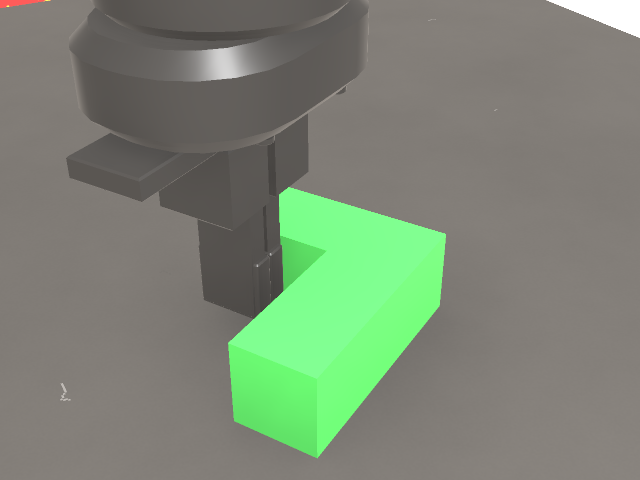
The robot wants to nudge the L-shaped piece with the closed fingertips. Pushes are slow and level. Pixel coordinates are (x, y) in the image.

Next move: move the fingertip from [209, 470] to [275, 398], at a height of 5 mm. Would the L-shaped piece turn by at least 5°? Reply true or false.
false
